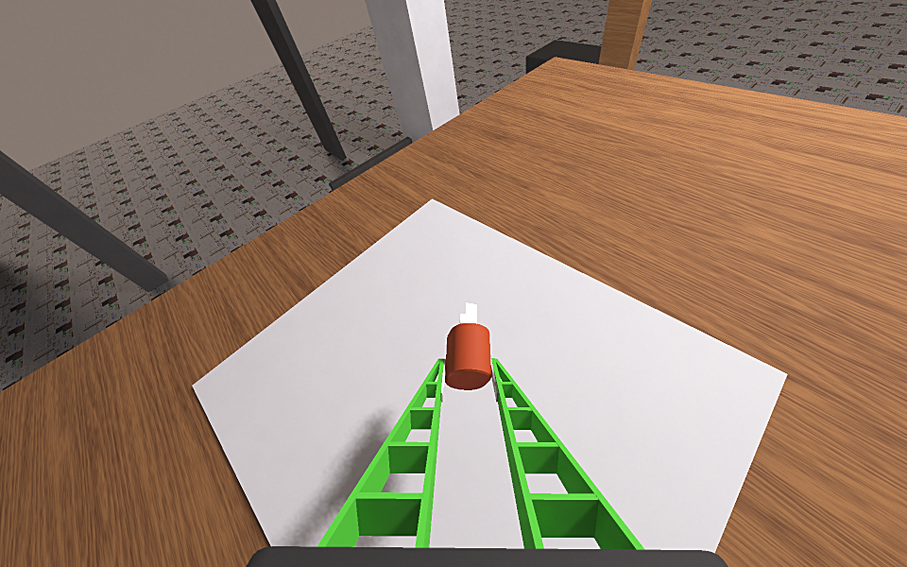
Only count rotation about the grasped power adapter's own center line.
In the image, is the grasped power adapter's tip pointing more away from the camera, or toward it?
Away

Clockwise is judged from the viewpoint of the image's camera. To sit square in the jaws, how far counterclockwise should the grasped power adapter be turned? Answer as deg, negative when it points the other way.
16
